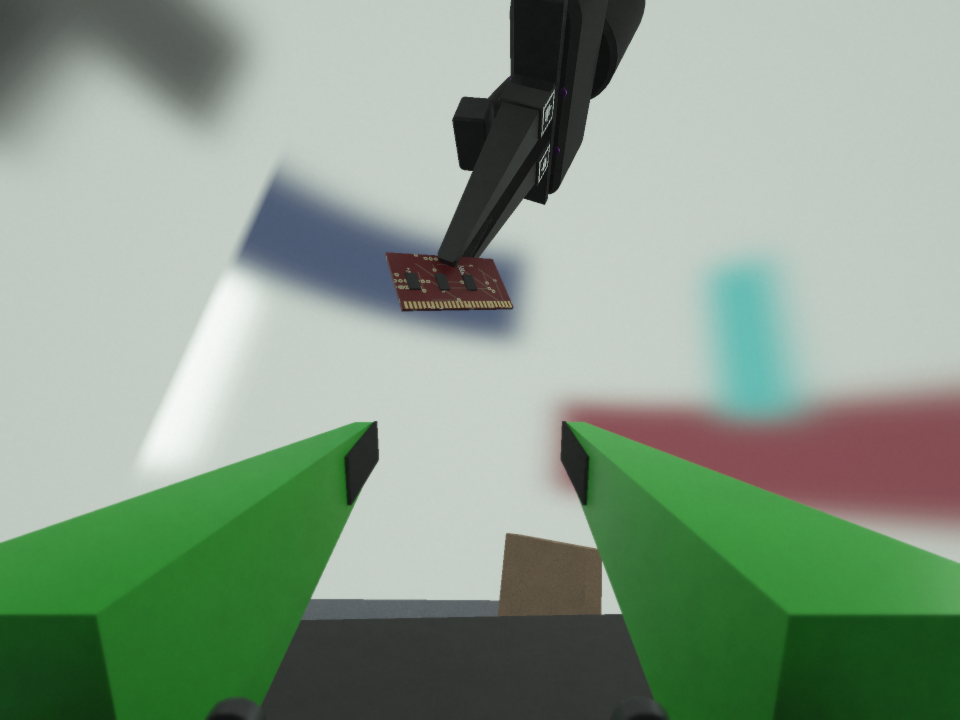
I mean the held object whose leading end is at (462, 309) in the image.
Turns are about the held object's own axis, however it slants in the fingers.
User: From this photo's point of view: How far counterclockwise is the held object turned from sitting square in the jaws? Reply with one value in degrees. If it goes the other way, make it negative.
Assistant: -31
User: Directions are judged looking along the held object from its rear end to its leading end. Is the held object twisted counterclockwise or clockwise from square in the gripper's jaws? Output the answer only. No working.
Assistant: Counterclockwise
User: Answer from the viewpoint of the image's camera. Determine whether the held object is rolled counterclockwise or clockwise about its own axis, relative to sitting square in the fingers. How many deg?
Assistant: Clockwise, 31°
